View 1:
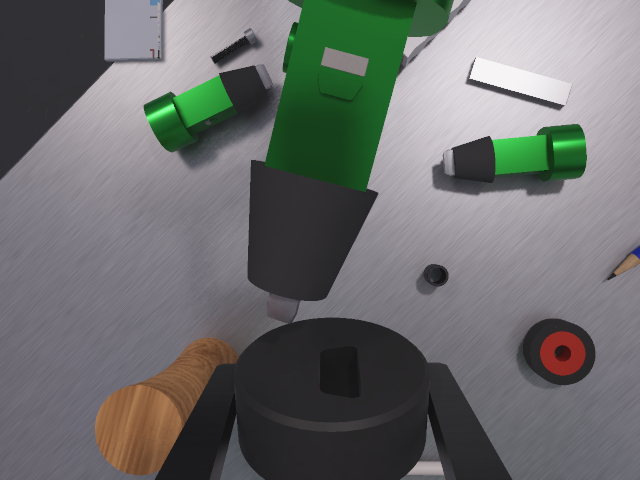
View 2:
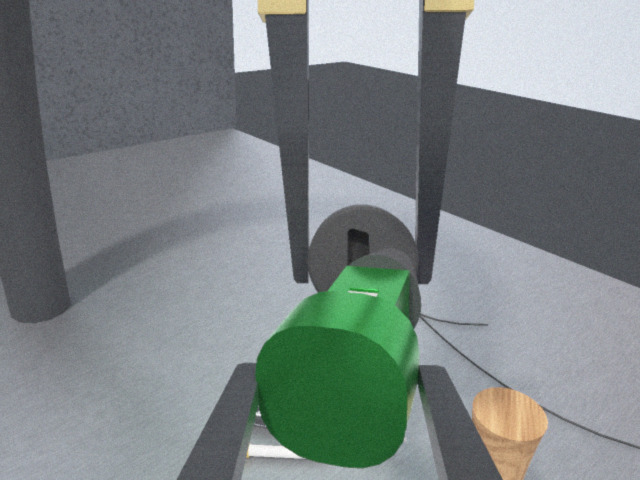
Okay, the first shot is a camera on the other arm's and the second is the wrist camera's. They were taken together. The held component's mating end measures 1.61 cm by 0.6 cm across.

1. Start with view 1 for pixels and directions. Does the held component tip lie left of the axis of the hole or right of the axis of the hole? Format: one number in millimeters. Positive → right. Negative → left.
-11.5

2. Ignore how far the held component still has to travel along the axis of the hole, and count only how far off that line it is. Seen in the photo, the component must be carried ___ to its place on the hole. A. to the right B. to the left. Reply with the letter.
A
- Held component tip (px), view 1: (280, 311)

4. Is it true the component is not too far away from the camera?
No
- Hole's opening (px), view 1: (339, 370)
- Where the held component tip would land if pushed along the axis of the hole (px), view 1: (283, 360)
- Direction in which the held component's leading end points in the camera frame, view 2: [0.30, -0.29, 0.91]
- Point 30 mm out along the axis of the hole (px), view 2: (361, 267)
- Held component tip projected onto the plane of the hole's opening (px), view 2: (390, 264)
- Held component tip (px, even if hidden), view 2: (393, 269)

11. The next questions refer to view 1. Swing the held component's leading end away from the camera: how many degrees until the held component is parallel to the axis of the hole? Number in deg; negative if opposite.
+10.3

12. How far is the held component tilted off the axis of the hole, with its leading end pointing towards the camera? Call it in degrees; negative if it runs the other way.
+10.3

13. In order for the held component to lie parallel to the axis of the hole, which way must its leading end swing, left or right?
Right
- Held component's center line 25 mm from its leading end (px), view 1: (311, 190)
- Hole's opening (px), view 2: (358, 253)

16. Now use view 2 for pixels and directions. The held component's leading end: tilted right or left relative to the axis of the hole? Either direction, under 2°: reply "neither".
Right
